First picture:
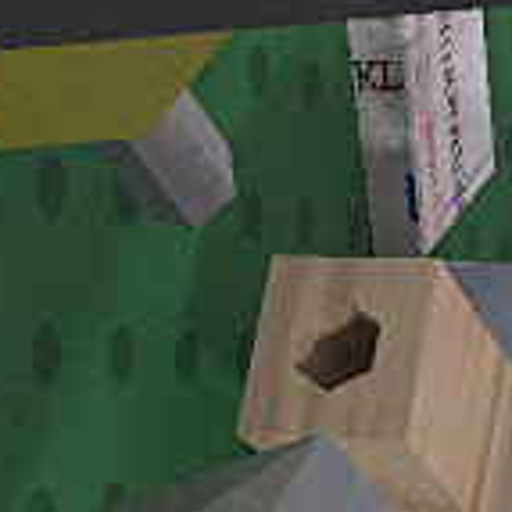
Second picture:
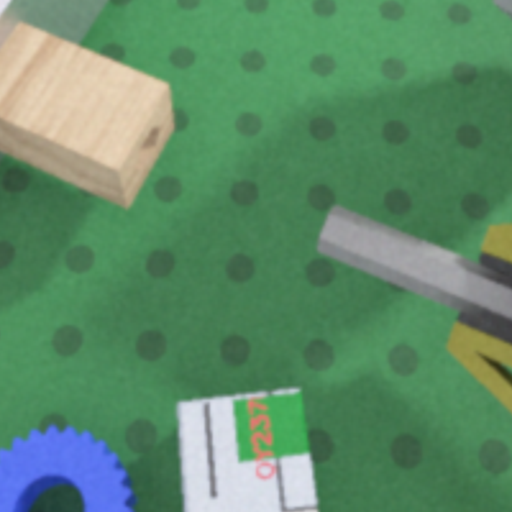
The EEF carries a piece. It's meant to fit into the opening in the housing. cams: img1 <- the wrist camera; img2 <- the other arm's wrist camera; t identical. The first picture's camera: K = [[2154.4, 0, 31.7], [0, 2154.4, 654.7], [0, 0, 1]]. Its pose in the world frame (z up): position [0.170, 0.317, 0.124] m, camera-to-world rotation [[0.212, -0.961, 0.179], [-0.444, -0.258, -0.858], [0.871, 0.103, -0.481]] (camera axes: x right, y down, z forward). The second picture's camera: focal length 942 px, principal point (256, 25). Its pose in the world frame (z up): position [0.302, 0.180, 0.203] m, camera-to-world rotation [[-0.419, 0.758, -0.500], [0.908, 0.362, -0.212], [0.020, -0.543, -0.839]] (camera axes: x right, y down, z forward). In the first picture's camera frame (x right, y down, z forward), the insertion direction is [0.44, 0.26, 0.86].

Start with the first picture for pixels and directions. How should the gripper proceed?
Swing the piece's back end 3° to the left, pivoting on its tip. Twist it 19° clockwise, as seen from its back end. Move the piece 1 mm to the right. Then guide it straight in.
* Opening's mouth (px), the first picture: (336, 346)
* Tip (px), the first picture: (189, 184)
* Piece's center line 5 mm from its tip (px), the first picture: (169, 156)
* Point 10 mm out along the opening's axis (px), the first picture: (301, 304)
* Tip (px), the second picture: (326, 227)
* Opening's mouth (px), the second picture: (148, 147)
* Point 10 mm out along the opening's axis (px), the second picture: (197, 169)
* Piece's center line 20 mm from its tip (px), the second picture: (436, 273)
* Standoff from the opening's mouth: 35 mm
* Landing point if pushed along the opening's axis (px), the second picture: (148, 149)
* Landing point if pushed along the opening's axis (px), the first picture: (328, 346)
